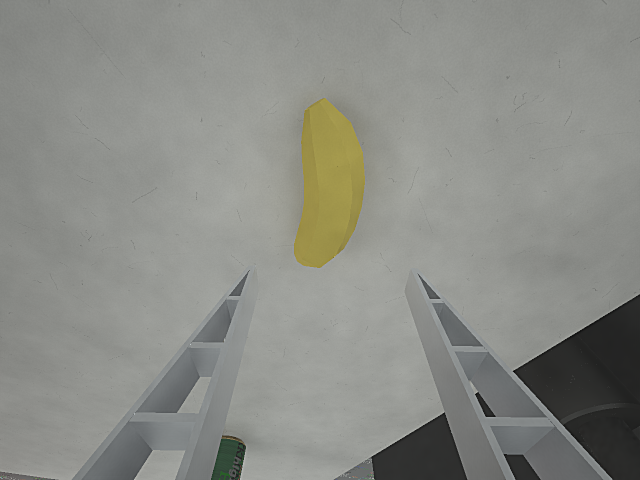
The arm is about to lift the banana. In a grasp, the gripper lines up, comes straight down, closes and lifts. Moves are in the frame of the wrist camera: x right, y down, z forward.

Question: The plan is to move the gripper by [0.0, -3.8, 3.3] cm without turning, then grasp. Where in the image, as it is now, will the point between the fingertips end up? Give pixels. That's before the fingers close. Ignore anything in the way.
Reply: [329, 205]

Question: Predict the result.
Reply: It's held firmly, and lifts cleanly.
